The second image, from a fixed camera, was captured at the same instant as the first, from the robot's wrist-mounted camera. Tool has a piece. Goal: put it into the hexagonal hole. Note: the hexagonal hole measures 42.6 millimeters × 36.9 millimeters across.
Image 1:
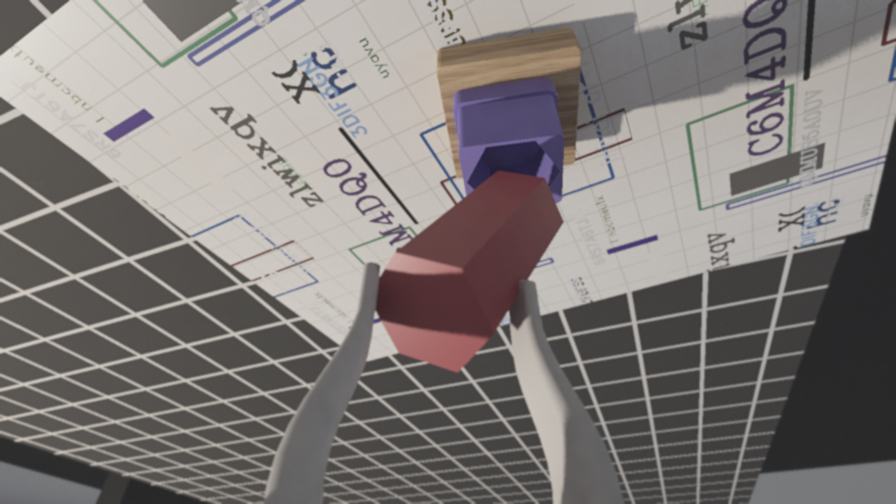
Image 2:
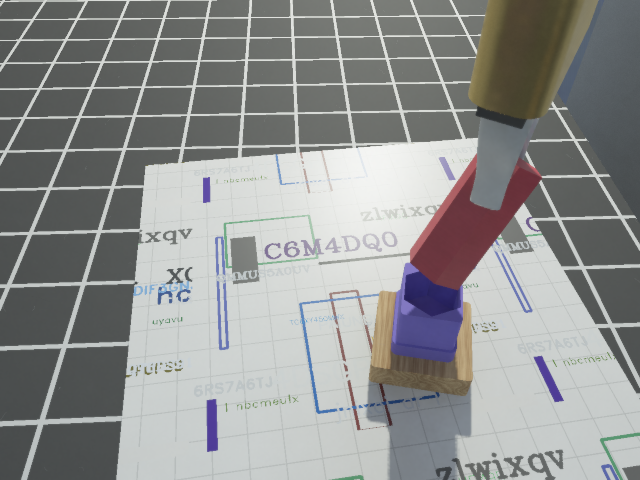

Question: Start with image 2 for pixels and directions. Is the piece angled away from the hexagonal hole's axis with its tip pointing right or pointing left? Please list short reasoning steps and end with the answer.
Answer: Tip at (433, 269)
30 mm back along its center line: (460, 232)
If it were straight, that would be at (441, 237)
The difference has a component of 17.5 px right
At about 1.68 px/mm, that's 17.5 / 1.68 = 10.4 mm
Its tail end leans asin(10.4 / 30) = 20° that way, so its tip points left
Final answer: left
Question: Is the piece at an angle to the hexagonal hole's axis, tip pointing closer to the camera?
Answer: yes
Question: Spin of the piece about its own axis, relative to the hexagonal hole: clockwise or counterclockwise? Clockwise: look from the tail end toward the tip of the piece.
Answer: clockwise
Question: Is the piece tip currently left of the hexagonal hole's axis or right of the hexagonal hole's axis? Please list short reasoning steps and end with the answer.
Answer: Tip at (433, 269), hexagonal hole at (432, 290)
Gap along the axis ≈ 21.0 mm
Pushed straight in, it lands at (428, 290)
Its miss has a component of 4.2 px left
Scale that way ≈ 1.54 px/mm
Offset = 4.2 / 1.54 = 2.7 mm
Final answer: left
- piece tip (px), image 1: (517, 213)
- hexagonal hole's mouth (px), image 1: (512, 176)
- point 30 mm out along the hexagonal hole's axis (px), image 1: (519, 223)
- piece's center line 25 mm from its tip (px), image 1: (498, 235)
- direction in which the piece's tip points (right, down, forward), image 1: [0.42, -0.41, 0.81]
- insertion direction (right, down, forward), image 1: [0.00, -0.75, 0.66]
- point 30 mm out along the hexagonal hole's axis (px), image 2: (440, 260)
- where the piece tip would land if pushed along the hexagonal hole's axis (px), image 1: (513, 181)
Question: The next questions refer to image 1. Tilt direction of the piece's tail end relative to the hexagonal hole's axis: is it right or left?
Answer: left
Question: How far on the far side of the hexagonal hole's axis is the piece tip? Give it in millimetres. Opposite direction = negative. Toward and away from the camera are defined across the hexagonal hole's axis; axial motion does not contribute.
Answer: 2.7
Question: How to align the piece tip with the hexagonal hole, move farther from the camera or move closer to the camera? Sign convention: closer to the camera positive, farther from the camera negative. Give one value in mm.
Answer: 2.7
